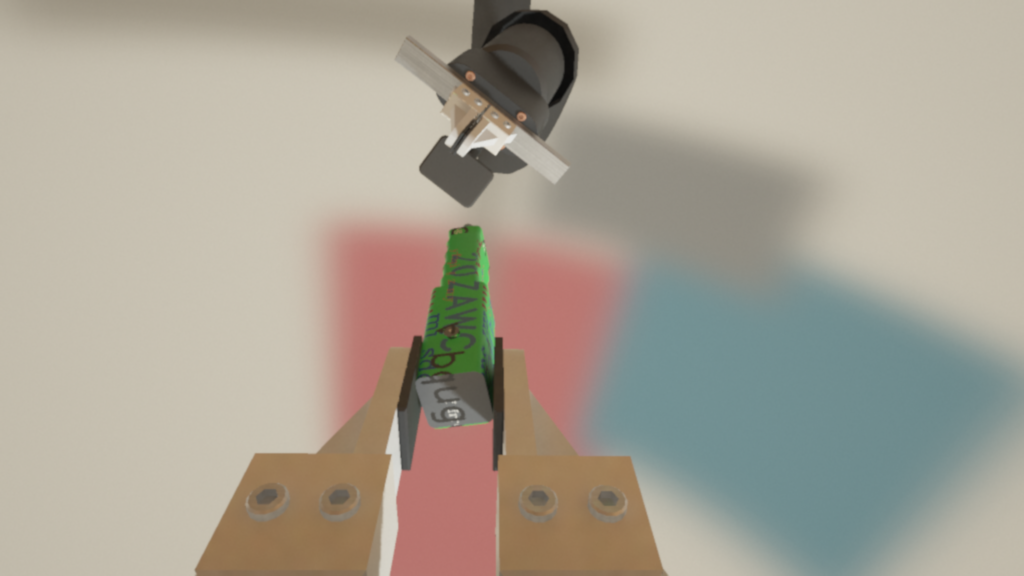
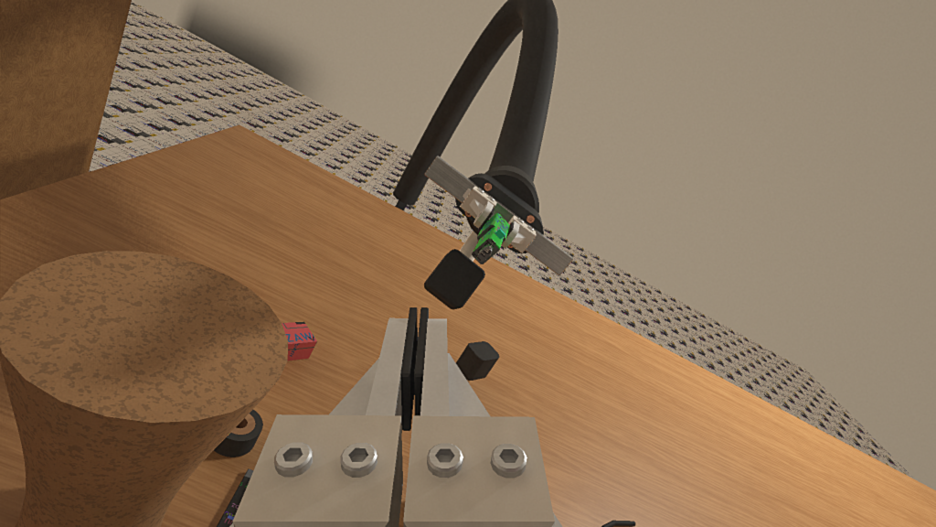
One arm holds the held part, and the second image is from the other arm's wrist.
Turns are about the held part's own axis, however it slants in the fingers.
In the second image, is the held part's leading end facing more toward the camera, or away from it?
toward
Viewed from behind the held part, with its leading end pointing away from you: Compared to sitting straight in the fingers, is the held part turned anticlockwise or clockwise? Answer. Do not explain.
anticlockwise
